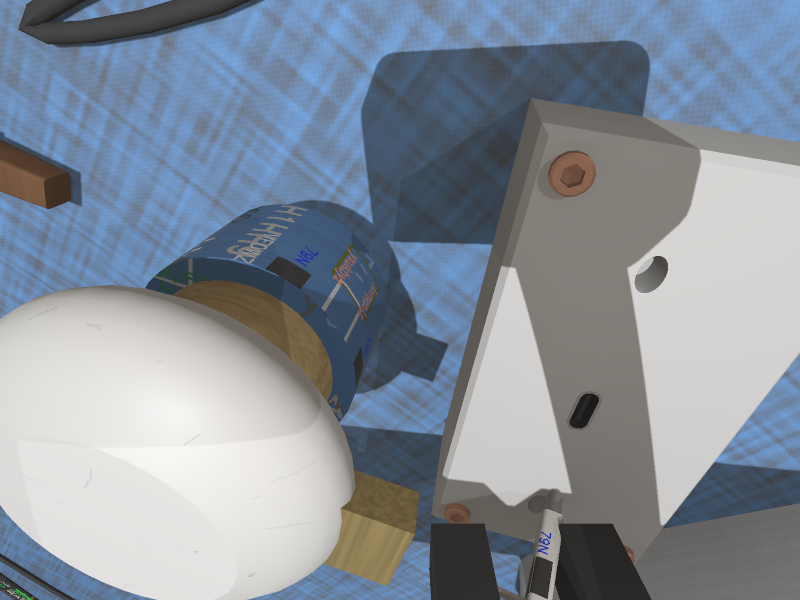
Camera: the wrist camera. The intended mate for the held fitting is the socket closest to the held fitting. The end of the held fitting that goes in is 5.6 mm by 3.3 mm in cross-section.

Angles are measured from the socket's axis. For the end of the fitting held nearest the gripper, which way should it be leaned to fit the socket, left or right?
right
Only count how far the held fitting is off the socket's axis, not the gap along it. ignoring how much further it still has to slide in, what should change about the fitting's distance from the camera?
make it farther
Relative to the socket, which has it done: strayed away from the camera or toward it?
toward
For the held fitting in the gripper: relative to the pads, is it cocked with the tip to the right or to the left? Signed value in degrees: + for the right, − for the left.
23.8
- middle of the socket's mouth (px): (537, 504)
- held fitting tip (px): (554, 498)
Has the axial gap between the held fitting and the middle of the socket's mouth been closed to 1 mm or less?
yes
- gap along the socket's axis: 0.0007 m
